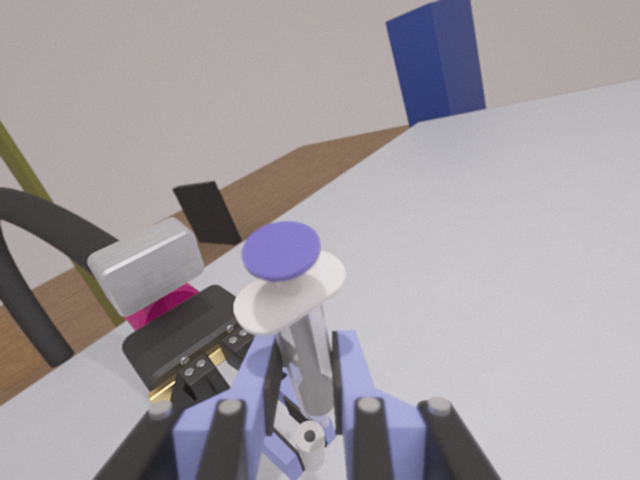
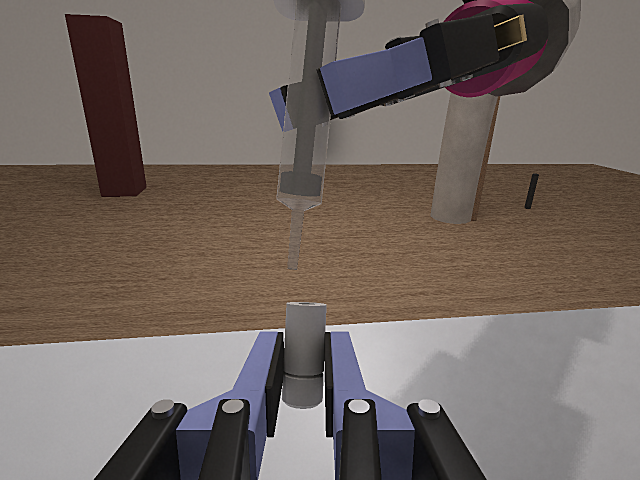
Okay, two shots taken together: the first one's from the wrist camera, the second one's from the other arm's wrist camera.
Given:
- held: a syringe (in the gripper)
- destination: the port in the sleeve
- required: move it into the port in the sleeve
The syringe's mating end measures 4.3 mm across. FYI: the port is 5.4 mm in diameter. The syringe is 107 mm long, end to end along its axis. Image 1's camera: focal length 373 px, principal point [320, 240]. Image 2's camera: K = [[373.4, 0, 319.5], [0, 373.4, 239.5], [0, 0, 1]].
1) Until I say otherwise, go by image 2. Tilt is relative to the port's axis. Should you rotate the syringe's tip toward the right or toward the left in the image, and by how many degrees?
Toward the right, 3°

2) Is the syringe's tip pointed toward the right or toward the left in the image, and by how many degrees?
Toward the left, 3°

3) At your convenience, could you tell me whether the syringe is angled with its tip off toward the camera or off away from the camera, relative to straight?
Away

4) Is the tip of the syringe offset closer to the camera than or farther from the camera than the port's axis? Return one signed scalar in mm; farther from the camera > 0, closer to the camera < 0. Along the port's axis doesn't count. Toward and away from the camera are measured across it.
+4
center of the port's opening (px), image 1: [309, 436]
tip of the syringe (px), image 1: [324, 424]
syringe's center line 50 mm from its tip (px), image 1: [310, 367]
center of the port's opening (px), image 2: [306, 303]
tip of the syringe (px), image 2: [292, 269]
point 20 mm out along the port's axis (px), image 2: [309, 243]
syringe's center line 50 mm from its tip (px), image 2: [306, 123]
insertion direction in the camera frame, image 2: [-0.04, 1.00, -0.08]
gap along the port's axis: 11 mm
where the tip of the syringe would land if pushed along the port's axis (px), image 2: [290, 302]
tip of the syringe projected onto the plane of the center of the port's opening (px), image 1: [324, 433]
